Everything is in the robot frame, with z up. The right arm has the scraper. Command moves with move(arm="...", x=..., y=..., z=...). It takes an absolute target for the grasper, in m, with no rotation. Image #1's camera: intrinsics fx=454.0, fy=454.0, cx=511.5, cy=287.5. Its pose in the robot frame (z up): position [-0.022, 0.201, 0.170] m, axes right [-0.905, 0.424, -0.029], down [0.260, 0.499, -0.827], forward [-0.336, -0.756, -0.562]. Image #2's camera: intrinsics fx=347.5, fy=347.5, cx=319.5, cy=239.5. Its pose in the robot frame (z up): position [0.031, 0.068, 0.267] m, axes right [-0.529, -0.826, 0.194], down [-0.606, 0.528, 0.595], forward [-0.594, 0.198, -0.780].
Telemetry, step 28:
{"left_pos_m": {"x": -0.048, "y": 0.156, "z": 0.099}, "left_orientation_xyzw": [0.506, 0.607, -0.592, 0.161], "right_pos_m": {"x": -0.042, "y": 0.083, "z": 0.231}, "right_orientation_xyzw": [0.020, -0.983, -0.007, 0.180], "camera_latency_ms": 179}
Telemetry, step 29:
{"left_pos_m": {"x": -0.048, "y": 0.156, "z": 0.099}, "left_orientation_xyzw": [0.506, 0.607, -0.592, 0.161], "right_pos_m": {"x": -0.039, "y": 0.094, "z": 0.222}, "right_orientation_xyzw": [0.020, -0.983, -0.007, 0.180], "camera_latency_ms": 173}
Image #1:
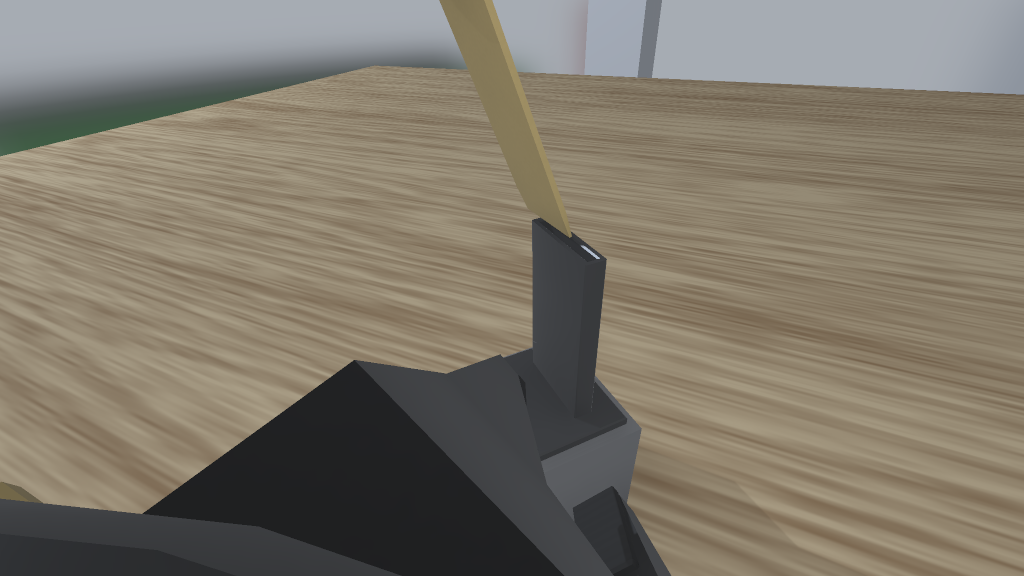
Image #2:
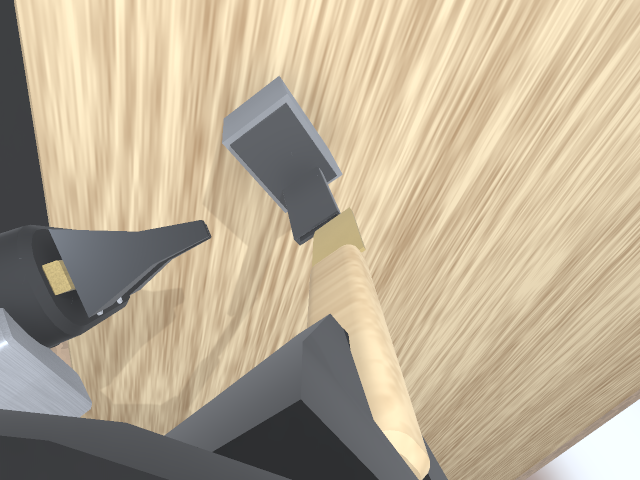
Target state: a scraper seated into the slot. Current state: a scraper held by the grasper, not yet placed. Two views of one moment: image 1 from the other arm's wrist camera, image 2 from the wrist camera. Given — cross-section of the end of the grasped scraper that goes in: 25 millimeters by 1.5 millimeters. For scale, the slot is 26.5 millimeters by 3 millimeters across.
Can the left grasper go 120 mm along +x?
move(arm="left", x=0.072, y=0.156, z=0.099)

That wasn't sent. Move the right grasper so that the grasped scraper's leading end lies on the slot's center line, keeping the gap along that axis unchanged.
move(arm="right", x=-0.039, y=0.104, z=0.222)
